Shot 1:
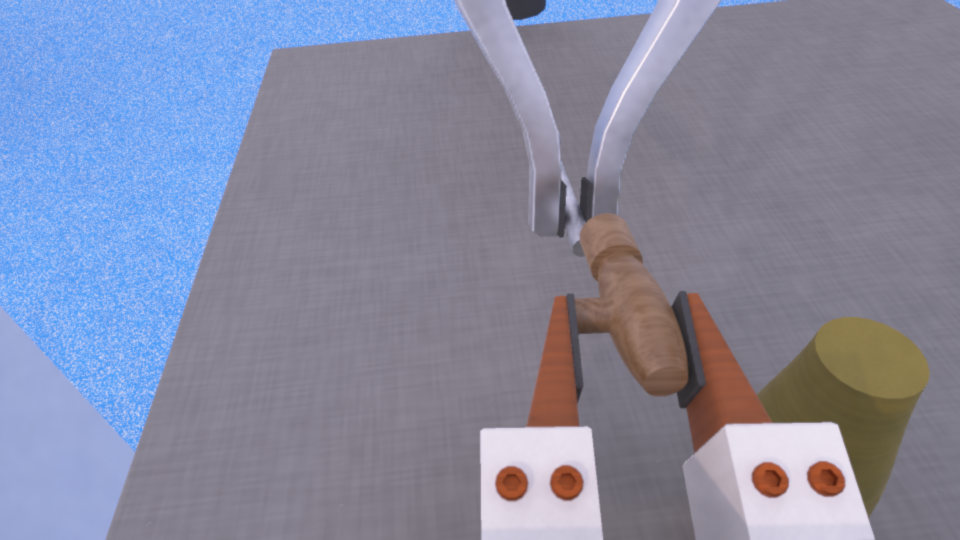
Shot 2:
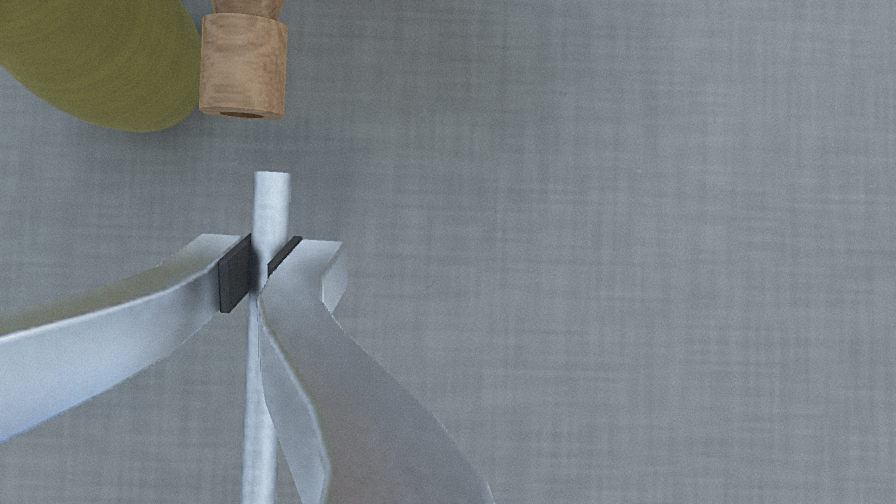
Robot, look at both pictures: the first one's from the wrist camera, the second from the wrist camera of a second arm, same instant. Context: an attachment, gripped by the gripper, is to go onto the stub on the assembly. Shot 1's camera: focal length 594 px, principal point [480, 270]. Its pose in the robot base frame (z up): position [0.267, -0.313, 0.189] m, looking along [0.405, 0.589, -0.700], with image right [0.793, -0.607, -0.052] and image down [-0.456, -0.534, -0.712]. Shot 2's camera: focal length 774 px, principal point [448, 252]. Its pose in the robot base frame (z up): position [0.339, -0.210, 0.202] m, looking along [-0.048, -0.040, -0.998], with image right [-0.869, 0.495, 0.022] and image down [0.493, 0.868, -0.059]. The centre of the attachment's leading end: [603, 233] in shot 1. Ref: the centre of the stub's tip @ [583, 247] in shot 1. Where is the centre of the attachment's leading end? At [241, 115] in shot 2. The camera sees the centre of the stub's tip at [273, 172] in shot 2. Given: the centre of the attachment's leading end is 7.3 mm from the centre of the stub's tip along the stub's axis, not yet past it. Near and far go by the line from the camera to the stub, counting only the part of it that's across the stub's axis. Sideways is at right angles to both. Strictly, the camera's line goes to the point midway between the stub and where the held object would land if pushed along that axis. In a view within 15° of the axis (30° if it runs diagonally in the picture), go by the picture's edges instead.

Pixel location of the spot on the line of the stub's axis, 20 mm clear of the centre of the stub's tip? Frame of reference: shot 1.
[602, 300]
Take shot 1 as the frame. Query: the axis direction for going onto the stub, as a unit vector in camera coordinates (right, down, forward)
[-0.08, -0.62, 0.78]
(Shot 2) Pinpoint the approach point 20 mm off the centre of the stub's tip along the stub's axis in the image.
[279, 37]
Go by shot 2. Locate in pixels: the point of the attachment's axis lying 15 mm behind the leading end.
[246, 4]
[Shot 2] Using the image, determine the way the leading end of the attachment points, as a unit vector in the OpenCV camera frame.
[-0.06, 1.00, 0.05]
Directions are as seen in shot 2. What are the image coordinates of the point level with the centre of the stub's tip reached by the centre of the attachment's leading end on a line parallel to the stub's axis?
[239, 168]
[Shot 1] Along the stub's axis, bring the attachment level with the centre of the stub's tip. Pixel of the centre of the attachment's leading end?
[596, 216]
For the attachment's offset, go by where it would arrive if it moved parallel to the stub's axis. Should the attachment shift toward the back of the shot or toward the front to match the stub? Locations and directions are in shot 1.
Toward the back
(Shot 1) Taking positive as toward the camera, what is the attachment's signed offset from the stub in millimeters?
+7.7 mm
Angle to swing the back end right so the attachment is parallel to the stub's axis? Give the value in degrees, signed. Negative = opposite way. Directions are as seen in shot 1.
0
